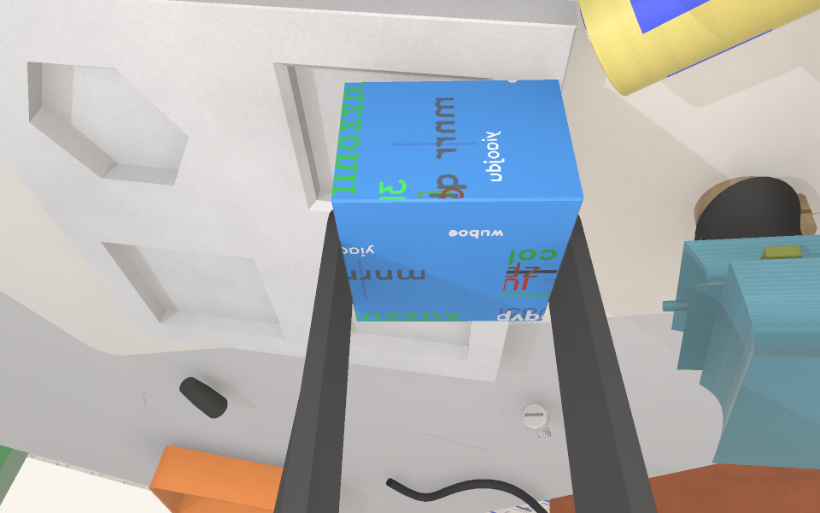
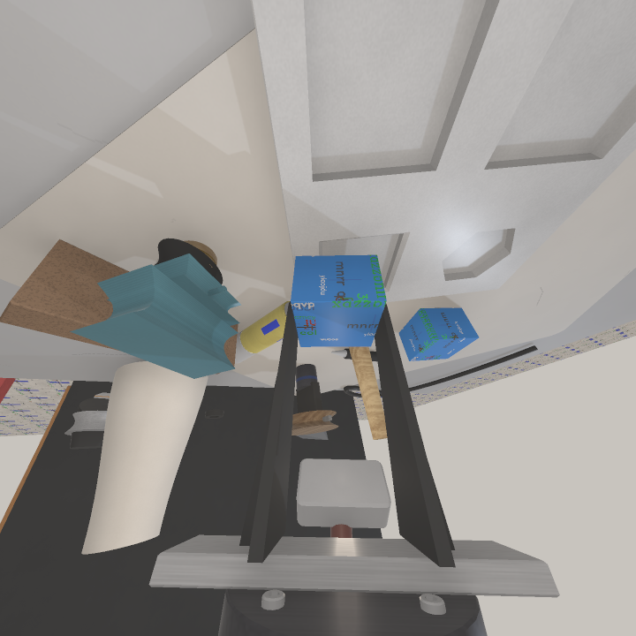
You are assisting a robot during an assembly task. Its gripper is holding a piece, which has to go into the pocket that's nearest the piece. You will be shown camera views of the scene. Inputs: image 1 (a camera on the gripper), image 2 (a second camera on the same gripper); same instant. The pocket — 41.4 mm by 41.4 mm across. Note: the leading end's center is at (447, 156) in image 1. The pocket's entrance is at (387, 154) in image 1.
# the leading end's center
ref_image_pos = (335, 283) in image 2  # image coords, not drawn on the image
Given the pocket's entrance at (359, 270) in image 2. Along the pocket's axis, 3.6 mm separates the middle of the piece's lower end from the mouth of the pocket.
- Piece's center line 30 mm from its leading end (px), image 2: (336, 327)

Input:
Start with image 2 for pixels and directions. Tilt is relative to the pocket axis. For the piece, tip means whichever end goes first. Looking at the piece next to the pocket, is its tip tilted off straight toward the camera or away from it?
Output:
Its tip is tilted off away from the camera.

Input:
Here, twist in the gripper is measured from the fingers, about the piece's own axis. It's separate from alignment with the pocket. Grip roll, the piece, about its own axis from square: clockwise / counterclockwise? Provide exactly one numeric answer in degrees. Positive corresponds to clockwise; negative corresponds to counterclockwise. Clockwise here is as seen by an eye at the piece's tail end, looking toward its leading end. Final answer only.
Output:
0
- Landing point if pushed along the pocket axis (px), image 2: (334, 279)
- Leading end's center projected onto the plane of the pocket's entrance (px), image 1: (449, 145)

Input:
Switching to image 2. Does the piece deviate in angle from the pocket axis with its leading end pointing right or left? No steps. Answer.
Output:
Right

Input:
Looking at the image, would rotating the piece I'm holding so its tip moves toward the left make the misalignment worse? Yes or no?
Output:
No
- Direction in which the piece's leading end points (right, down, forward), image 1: [0.01, -0.82, 0.57]
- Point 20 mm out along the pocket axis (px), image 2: (367, 297)
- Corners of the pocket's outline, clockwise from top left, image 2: (322, 244), (405, 235), (386, 290), (323, 297)
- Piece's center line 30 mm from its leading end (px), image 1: (452, 269)

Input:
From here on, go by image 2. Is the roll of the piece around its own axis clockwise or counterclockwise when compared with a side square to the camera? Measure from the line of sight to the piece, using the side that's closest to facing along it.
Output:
Clockwise
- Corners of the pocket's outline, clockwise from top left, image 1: (284, 71), (483, 86), (470, 221), (314, 205)

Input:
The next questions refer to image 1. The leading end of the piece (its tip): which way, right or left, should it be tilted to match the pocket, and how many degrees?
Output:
Right, 8°

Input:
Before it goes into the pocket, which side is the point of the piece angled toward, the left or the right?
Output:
It's angled toward the left.

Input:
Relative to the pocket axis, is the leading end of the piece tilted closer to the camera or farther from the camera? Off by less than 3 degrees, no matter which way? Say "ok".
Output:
ok
